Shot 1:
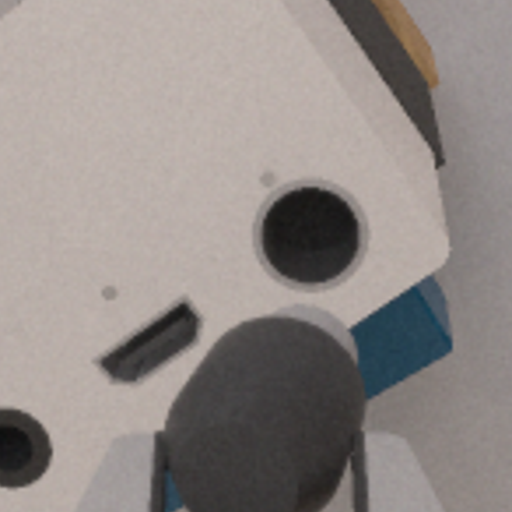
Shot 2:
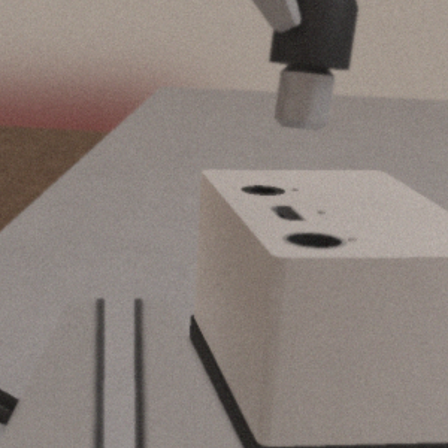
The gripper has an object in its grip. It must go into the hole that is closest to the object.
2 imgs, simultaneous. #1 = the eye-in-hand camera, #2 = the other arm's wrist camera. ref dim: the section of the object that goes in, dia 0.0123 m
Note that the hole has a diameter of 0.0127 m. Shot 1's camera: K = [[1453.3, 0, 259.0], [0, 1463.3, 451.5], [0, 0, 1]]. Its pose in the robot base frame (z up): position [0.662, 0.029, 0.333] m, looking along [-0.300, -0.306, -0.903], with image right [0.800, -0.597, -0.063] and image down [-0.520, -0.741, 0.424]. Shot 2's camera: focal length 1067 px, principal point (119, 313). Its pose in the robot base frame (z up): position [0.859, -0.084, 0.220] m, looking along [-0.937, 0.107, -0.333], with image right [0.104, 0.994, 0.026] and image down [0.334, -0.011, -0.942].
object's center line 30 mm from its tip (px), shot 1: (246, 461)
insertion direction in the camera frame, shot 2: [-0.03, 0.94, 0.33]
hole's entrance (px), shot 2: (314, 240)
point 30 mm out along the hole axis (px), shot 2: (325, 111)
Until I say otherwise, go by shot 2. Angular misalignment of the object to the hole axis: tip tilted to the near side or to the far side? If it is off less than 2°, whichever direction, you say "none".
near side
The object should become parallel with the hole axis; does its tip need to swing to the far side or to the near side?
far side
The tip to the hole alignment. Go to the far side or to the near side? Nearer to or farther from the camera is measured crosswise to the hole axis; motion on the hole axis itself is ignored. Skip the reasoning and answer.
near side
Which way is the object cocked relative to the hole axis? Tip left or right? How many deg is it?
left, 3°
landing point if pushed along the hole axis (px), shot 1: (313, 278)
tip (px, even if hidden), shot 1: (306, 350)
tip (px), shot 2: (299, 128)
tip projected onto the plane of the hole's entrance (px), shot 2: (290, 237)
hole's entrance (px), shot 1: (310, 236)
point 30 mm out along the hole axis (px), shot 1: (301, 316)
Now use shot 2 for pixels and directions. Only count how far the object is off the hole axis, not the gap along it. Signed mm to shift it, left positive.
-5.4 mm
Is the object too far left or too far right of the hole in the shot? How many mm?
Left, 5.4 mm
